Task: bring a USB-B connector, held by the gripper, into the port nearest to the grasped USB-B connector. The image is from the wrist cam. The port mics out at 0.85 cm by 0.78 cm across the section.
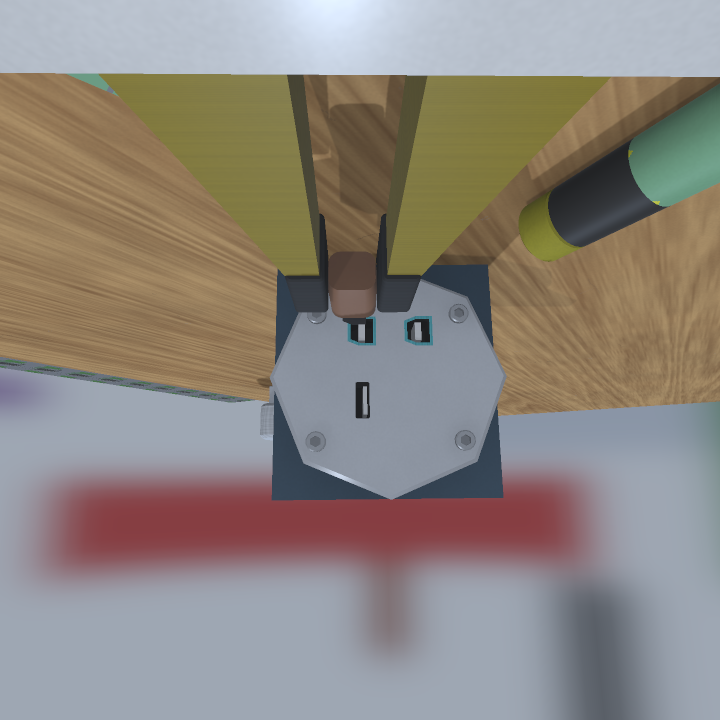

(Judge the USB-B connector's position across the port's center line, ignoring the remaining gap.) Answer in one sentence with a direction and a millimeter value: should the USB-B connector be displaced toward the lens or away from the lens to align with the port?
It should be displaced 1 mm toward the lens.
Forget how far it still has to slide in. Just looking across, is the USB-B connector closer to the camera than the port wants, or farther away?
farther away
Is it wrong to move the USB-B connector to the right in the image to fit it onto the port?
No
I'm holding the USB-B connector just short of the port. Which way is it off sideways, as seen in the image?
Left.
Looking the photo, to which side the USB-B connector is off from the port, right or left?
Left
